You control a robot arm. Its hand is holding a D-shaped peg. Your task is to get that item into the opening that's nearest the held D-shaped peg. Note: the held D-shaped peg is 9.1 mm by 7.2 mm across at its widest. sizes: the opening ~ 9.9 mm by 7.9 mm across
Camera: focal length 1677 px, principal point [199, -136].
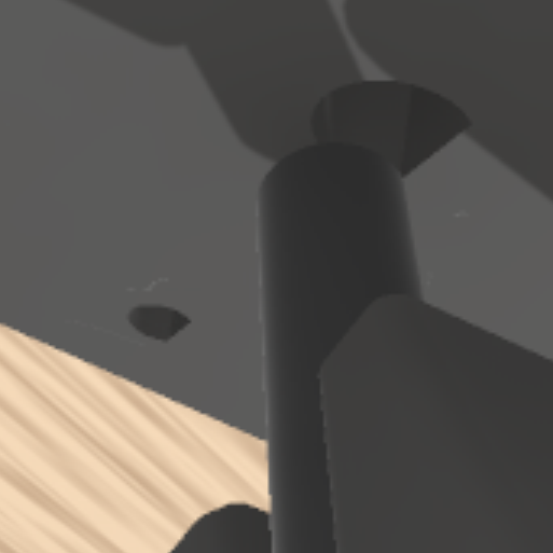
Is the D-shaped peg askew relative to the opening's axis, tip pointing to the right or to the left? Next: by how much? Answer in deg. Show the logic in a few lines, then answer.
Tip at [331, 199]
10 mm back along its center line: [344, 315]
If it were straight, that would be at [306, 348]
The difference has a component of 32.8 px to the right
At about 18.22 px/mm, that's 32.8 / 18.22 = 1.8 mm
Its back end leans asin(1.8 / 10) = 10° that way, so its tip points to the left
=> left, 10°
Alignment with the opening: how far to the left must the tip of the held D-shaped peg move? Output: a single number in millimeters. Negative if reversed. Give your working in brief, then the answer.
Tip at [331, 199], opening at [392, 132]
Gap along the axis ≈ 3.0 mm
Pushed straight in, it lands at [338, 158]
Its miss has a component of 49.6 px to the left
Scale that way ≈ 16.69 px/mm
Offset = 49.6 / 16.69 = 3.0 mm
=> -3.0
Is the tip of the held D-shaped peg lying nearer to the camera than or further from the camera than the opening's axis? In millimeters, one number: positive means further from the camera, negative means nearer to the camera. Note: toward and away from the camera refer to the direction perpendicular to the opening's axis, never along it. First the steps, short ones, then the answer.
Tip at [331, 199], opening at [392, 132]
Gap along the axis ≈ 3.0 mm
Pushed straight in, it lands at [338, 158]
Its miss has a component of 34.3 px further from the camera
Scale that way ≈ 9.73 px/mm
Offset = 34.3 / 9.73 = 3.5 mm
=> 3.5
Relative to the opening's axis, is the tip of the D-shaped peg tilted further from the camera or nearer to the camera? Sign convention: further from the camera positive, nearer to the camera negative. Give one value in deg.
19
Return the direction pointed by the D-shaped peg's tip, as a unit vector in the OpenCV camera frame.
[0.00, -0.46, 0.89]
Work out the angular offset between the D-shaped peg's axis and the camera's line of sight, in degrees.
39°
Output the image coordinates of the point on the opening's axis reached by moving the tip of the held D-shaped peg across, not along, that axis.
[386, 174]
